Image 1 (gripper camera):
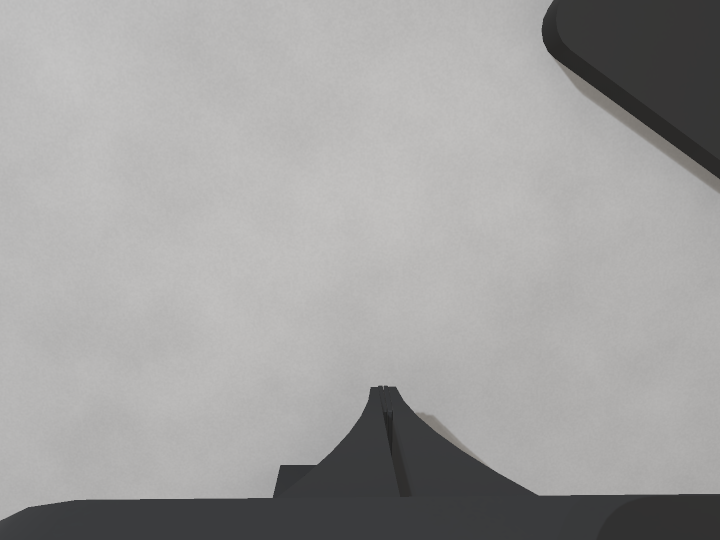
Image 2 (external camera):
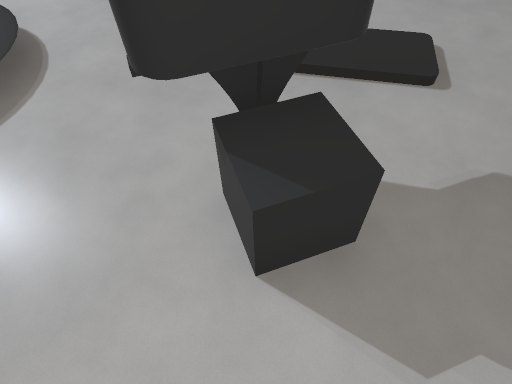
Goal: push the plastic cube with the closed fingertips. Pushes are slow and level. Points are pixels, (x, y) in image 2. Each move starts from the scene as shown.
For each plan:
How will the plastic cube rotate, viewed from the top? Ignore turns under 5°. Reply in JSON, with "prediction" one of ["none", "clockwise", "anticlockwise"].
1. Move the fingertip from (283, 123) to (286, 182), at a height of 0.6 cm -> {"prediction": "none"}
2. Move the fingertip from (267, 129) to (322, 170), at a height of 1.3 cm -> {"prediction": "clockwise"}
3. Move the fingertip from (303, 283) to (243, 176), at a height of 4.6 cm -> {"prediction": "clockwise"}
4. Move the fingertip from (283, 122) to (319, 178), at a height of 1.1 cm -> {"prediction": "clockwise"}
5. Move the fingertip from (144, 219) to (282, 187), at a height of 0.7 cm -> {"prediction": "clockwise"}
